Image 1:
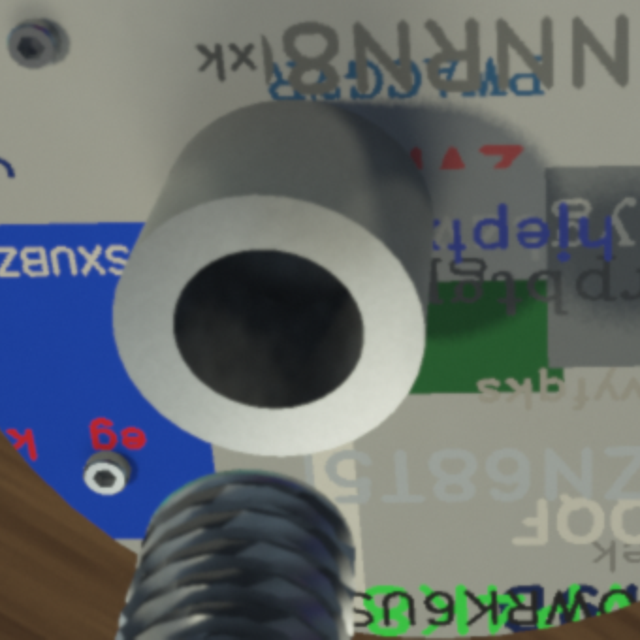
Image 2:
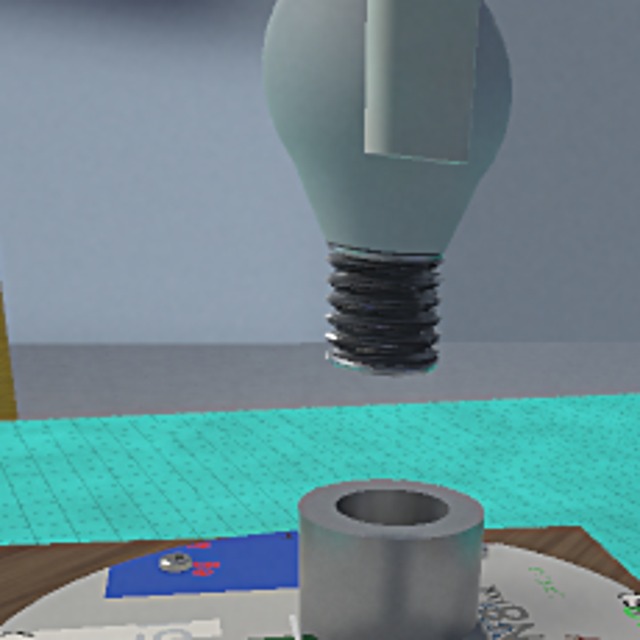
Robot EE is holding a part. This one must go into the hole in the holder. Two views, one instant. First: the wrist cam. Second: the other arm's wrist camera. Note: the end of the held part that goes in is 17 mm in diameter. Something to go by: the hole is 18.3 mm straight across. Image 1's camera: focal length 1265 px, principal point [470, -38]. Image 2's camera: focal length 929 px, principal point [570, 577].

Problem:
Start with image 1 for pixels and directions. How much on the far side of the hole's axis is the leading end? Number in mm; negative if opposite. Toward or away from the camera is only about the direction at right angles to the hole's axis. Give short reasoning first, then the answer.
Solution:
Image 1: leading end at [250, 547], hole at [268, 331]
Image 2: leading end at [382, 362], hole at [393, 506]
Let g be the gap along the axis, d the offset away from image 1's camera, and s the offset to the right in image 1
s ≈ 3.0 mm
In image 1 it looks 16.0 mm out along the axis: 0.62 g + 0.79 d - 0.02 s = 16.0
In image 2 it looks 21.3 mm out along the axis: 0.95 g + 0.03 d - 0.32 s = 21.3
Solving: g = 23.4 mm, d = 2.0 mm
Final answer: 2.0
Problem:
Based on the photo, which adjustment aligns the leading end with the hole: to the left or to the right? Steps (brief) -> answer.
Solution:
Leading end at [250, 547], hole at [268, 331]
Gap along the axis ≈ 23.5 mm
Pushed straight in, it lands at [295, 354]
Its miss has a component of 31.5 px to the right
Scale that way ≈ 10.51 px/mm
Offset = 31.5 / 10.51 = 3.0 mm
Final answer: Left
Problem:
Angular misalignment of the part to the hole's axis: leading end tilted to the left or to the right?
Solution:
Left
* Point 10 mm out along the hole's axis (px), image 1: [249, 402]
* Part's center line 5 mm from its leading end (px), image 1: [242, 599]
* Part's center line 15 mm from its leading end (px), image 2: [385, 258]
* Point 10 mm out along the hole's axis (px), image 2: [395, 446]
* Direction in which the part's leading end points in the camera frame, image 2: [-0.11, 0.90, 0.43]
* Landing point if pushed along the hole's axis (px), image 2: [379, 511]
